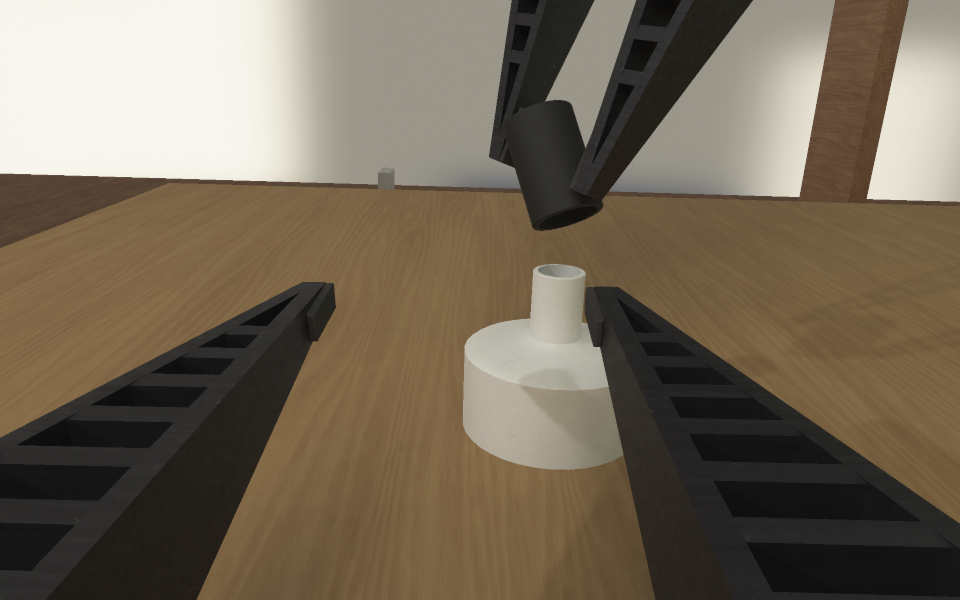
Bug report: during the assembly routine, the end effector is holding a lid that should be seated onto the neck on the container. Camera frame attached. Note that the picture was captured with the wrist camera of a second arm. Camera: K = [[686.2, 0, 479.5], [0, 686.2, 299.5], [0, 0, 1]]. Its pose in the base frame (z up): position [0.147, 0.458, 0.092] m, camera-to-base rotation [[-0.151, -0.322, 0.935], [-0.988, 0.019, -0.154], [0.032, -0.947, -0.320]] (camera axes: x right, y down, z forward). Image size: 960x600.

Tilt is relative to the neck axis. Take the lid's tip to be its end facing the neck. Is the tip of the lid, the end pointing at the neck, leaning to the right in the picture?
Yes
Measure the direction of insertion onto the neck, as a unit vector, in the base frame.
[0.00, 0.00, -1.00]
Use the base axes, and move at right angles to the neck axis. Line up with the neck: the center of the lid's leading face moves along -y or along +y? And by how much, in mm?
-y, 0.5 mm
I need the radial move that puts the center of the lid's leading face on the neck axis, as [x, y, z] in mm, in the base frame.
[5.8, -0.5, 0.0]
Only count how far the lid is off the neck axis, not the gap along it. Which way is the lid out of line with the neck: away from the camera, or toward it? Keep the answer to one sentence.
It is out of line toward the camera.
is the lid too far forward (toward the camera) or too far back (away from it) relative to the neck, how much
too far forward, 5.7 mm
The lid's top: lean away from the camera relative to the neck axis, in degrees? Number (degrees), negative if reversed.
25
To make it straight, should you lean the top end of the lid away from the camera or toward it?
toward
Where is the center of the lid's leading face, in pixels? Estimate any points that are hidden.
[568, 218]
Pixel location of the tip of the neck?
[559, 270]
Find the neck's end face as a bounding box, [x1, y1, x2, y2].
[533, 263, 585, 278]
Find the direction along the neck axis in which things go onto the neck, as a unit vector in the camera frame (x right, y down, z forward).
[-0.03, 0.95, 0.32]
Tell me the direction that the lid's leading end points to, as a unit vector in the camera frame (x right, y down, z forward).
[0.27, 0.95, -0.14]
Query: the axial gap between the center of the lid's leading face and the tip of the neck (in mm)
14.9 mm
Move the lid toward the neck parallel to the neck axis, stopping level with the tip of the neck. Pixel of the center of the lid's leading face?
[563, 277]
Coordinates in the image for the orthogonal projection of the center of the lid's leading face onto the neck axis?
[563, 213]
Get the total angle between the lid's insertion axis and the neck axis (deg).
32°
